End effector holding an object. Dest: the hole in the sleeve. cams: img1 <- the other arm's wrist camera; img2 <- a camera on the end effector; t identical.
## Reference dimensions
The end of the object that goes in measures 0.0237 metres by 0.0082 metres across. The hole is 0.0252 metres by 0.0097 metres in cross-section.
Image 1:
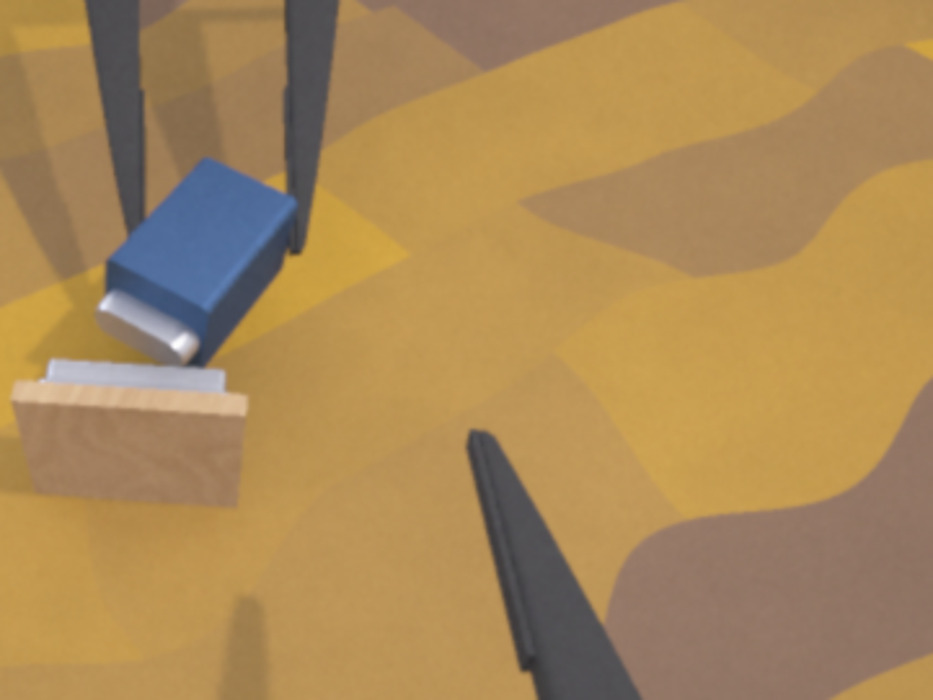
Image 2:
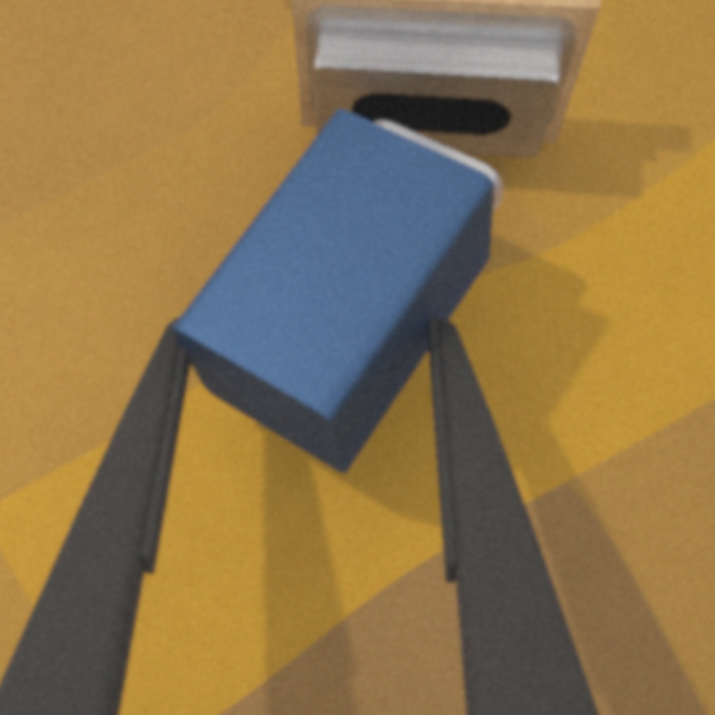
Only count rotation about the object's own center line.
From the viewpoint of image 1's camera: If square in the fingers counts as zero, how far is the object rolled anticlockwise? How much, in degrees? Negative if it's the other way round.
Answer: -5.9
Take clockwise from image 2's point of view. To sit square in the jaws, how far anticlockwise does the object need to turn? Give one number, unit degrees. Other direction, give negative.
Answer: -5.9
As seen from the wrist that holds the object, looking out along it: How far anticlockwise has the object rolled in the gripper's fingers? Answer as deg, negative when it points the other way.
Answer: 5.9
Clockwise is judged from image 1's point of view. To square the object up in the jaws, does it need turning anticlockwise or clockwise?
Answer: anticlockwise
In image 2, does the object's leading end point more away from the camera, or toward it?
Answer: away
